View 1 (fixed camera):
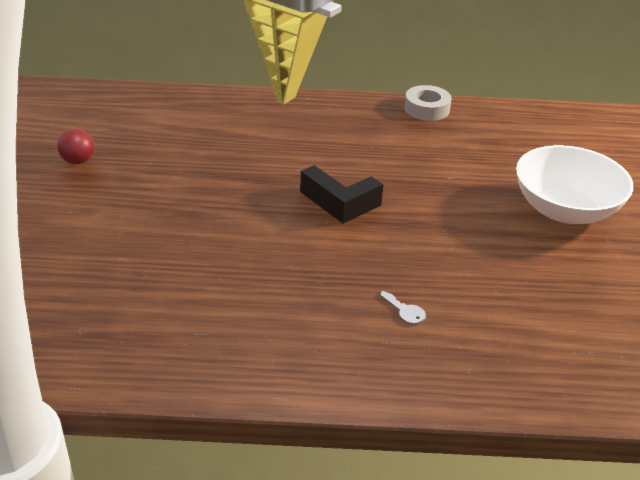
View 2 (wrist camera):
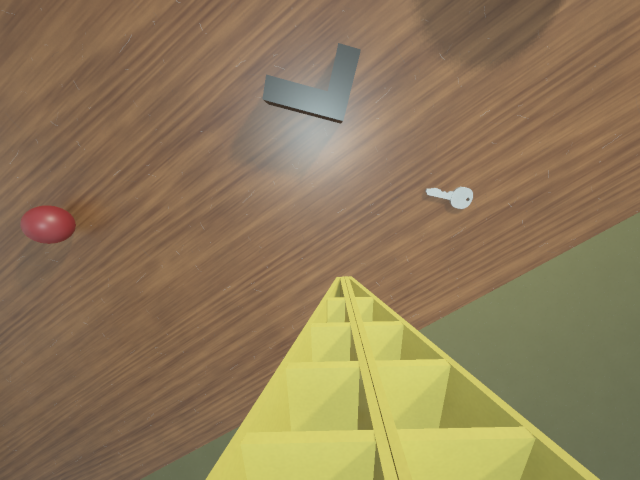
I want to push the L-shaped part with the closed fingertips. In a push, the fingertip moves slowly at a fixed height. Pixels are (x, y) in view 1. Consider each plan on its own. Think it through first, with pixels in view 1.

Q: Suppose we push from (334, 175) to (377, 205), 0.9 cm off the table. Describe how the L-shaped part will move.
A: Center of mass: (340, 194)
Looking along the push, its line passes 2.5 cm left of the center of mass.
Pushing on the left turns it clockwise.
Answer: It slides, and turns clockwise by about 40° (seen from above).

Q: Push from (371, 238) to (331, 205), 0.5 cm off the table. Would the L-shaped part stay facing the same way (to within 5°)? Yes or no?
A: Center of mass: (340, 194)
Looking along the push, its line passes 1.2 cm left of the center of mass.
Pushing on the left turns it clockwise.
Answer: No

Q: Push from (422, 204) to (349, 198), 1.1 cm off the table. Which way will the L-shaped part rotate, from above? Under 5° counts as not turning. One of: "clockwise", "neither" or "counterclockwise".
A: Center of mass: (340, 194)
The line of the push goes through the center of mass.
The fingertip meets that side 44° from head-on, so it slides along it, and the force ends up right of the center of mass.
That turns it counterclockwise.
Answer: counterclockwise
